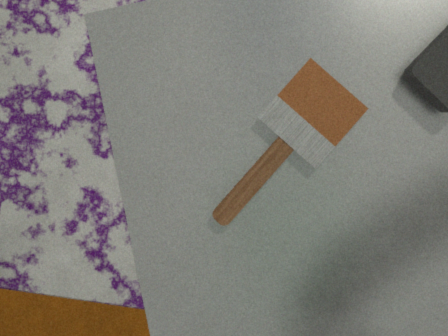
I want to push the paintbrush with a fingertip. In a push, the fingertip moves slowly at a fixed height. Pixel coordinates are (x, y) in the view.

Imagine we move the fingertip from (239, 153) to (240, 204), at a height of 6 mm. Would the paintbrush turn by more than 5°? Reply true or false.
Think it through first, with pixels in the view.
In the view, it goes mostly down.
The center of mass is at (293, 134).
The push's line passes left of the center of mass.
Pushing down, left of the center of mass, turns it counterclockwise.
Answer: true
